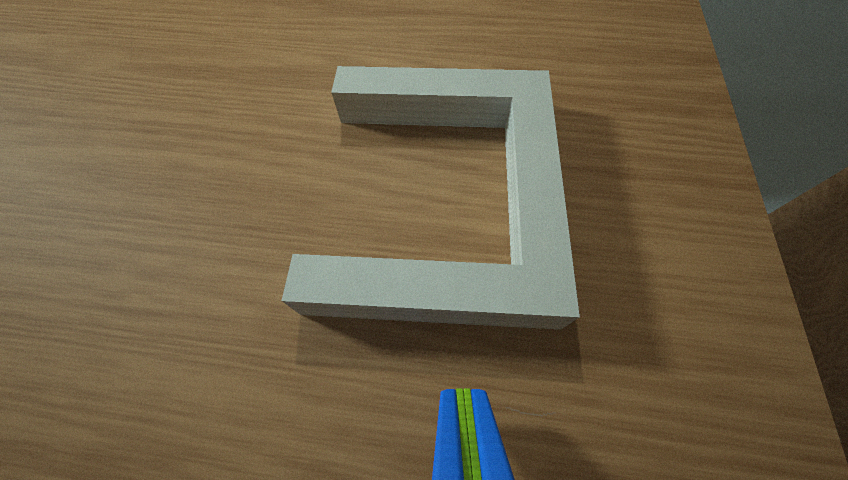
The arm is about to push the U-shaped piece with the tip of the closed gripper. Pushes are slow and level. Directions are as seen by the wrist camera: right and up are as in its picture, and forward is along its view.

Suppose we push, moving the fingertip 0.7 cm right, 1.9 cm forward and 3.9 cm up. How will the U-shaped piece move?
It slides along with almost no turn.
